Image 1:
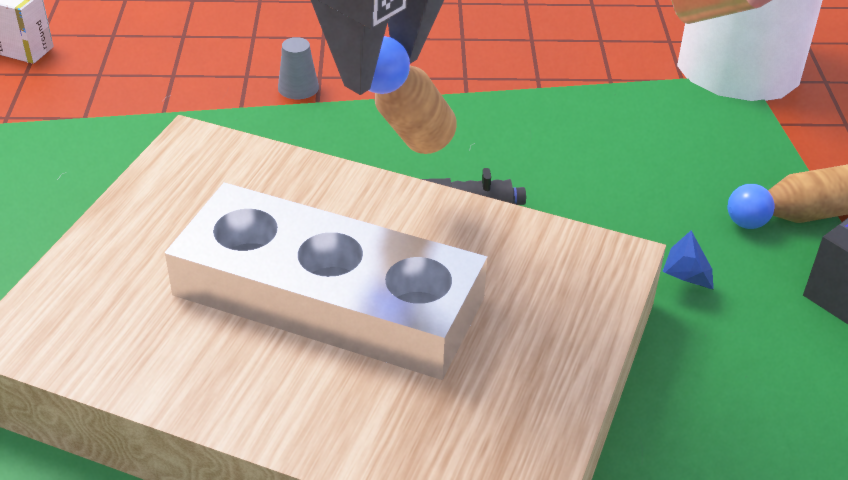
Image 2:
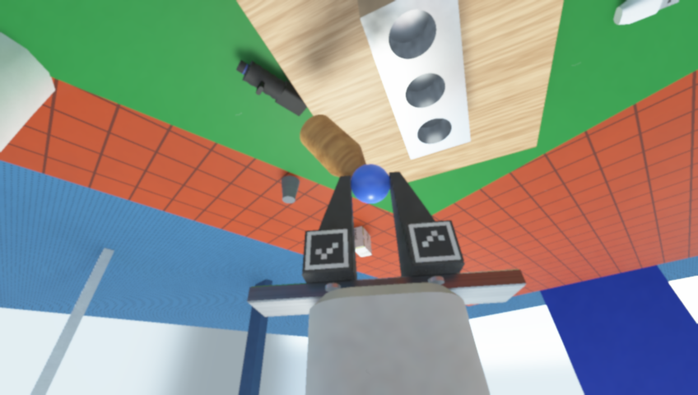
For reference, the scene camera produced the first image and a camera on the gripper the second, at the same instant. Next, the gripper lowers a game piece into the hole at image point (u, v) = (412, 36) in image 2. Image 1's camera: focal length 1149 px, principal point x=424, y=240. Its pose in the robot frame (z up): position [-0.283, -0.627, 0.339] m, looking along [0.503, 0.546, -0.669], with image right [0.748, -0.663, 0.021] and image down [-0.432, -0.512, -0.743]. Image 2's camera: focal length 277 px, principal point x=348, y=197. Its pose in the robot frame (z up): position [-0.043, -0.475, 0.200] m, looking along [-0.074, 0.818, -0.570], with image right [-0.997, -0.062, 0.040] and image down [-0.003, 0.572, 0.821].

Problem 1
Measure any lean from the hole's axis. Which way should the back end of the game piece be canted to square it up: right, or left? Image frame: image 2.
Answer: It should be canted left.
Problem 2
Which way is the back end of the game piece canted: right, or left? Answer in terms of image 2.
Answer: It's canted right.
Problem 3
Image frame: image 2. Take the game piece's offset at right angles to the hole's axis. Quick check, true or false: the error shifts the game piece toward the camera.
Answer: False
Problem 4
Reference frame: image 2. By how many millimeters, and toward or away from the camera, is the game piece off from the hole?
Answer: 40 mm away from the camera.
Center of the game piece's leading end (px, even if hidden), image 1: x=429, y=128
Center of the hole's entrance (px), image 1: x=418, y=279
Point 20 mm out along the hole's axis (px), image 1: x=419, y=238
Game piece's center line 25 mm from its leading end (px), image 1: x=408, y=100
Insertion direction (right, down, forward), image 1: [-0.02, 0.74, 0.67]
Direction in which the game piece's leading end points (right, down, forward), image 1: [0.33, 0.33, 0.89]
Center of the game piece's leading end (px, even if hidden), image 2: x=315, y=130
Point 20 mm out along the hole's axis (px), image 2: x=419, y=57
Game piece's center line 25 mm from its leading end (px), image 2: x=339, y=153
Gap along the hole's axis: 1.5 cm
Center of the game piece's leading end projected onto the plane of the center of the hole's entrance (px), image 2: x=316, y=114
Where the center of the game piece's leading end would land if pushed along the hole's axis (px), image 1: x=429, y=158
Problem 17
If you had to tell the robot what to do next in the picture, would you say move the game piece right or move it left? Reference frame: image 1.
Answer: I'd say move it left.
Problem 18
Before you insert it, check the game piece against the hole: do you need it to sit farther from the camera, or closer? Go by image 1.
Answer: Closer
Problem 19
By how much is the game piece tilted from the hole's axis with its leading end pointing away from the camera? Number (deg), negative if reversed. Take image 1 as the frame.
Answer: 28
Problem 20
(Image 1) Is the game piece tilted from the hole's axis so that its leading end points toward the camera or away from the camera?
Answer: Away
